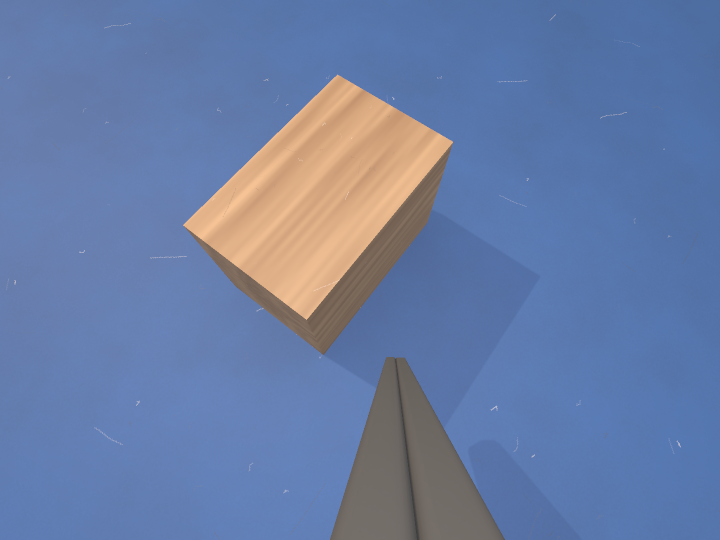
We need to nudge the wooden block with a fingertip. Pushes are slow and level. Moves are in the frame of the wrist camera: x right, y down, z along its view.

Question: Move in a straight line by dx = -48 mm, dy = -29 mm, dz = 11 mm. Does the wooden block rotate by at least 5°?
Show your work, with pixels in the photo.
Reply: The push goes from [394, 369] to [248, 273].
In the photo, it goes mostly left.
The center of mass is at [330, 223]. Projected to the push's height, it's at [327, 203].
The push's line passes below the center of mass.
Pushing left, below the center of mass, turns it clockwise.
Answer: Yes.

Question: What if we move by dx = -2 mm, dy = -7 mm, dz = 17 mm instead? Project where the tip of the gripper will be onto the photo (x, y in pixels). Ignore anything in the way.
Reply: [384, 338]

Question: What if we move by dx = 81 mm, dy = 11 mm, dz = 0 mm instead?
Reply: [659, 405]

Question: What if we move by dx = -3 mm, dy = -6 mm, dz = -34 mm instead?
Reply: [393, 380]

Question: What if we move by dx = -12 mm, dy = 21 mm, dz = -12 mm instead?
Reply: [353, 458]
